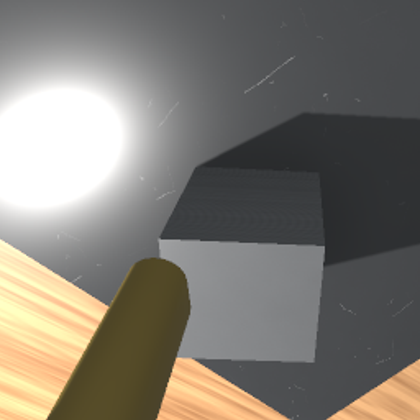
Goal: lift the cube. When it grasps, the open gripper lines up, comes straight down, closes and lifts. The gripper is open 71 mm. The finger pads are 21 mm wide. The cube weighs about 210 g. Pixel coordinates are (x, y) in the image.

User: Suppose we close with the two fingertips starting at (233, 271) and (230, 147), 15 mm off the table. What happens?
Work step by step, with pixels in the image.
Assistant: Way in: a finger hits the cube at (195, 354).
Answer: A finger hits the cube on the way in.
